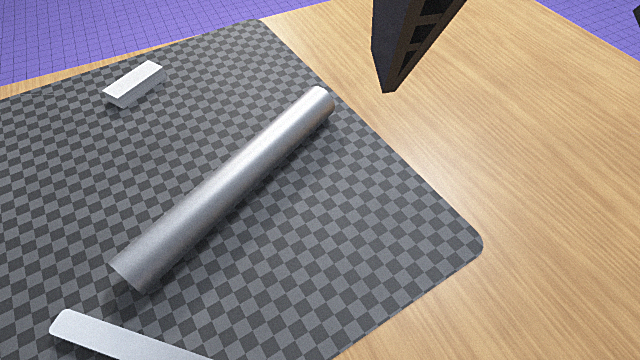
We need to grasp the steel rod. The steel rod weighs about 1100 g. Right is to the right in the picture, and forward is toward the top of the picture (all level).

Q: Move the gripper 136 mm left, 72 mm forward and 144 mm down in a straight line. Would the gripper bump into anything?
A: No
